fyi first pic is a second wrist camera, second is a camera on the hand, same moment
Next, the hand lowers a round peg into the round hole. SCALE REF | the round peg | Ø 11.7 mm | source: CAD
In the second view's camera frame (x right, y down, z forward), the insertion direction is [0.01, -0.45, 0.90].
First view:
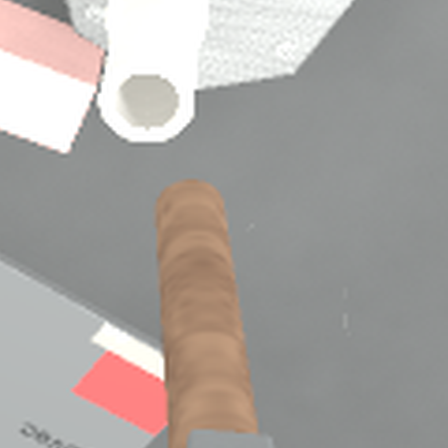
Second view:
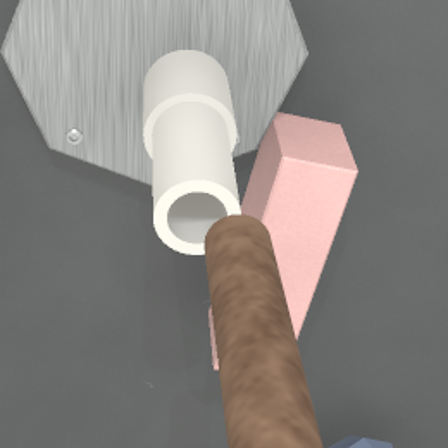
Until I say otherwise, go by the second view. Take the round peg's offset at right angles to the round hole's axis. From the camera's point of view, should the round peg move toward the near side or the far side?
Toward the far side.
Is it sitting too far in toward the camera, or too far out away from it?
Too far in toward the camera
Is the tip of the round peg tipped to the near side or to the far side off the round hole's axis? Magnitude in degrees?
far side, 5 deg
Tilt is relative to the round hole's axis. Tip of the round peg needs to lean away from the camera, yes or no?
No
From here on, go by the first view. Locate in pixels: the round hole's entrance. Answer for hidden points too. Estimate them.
[146, 101]
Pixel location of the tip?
[189, 208]
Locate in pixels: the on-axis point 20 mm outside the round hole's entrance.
[140, 157]
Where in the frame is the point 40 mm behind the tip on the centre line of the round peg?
[207, 376]
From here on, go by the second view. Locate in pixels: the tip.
[237, 244]
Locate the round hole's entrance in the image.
[197, 218]
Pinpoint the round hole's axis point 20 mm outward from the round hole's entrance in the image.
[202, 276]
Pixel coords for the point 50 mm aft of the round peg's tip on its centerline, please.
[271, 429]
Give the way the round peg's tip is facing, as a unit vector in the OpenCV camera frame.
[0.00, -0.37, 0.93]
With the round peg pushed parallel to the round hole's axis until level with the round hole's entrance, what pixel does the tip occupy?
[227, 175]
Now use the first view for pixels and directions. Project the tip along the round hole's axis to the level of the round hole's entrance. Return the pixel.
[192, 136]
